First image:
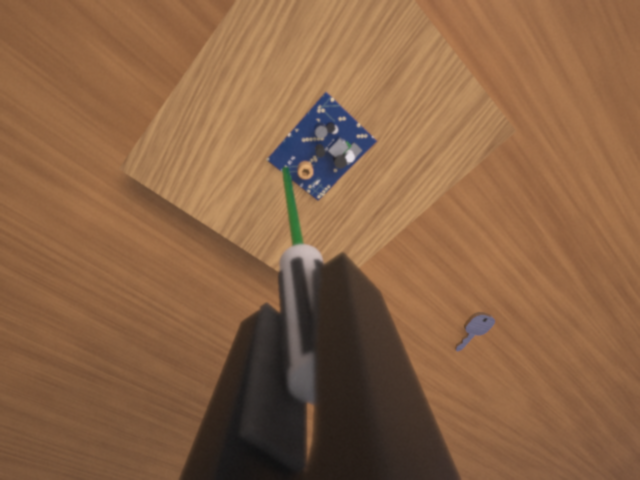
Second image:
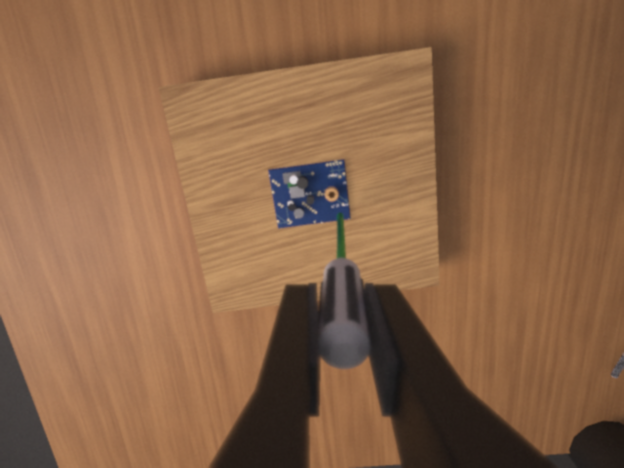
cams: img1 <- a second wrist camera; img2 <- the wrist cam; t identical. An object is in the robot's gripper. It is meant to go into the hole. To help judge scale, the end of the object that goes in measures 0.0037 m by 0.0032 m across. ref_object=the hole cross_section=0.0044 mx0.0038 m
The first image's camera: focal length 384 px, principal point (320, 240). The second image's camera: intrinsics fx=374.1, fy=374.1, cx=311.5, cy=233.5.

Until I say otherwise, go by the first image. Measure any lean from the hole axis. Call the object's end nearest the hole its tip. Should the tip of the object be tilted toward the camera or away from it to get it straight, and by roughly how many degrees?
Toward the camera, 2.6°
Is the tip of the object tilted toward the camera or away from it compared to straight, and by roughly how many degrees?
Away from the camera, 2.6°
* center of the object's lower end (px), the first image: (285, 169)
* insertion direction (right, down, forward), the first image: [-0.09, -0.54, 0.83]
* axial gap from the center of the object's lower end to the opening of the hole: 7.3 mm
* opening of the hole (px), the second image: (331, 194)
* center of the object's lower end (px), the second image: (340, 215)
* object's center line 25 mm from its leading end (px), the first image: (289, 190)
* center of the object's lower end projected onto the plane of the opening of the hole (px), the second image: (339, 212)
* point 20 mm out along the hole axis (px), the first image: (308, 190)
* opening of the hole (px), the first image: (305, 172)
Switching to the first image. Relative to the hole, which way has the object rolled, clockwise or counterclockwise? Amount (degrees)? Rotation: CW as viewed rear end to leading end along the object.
Hard to tell from this view: probably between 33.0° clockwise and 0.0°. I'd look again from closer, or from another side.
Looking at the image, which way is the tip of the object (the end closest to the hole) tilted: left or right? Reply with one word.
left
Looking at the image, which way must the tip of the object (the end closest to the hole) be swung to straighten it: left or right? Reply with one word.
right
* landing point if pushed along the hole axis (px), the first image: (285, 163)
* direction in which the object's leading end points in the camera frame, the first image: [-0.13, -0.50, 0.86]
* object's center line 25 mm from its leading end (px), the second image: (340, 229)
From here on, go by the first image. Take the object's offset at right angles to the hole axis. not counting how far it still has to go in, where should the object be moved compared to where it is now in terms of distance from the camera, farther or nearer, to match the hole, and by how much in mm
farther, 5.4 mm
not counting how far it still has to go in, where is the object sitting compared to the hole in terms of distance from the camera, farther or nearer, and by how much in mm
nearer, 5.4 mm
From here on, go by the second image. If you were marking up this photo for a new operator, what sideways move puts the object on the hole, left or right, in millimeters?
Left, 4.4 mm
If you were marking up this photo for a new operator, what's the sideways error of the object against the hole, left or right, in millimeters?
Right, 4.4 mm
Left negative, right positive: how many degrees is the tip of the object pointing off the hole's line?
3.7°
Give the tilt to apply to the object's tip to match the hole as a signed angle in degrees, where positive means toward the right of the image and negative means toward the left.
-3.7°
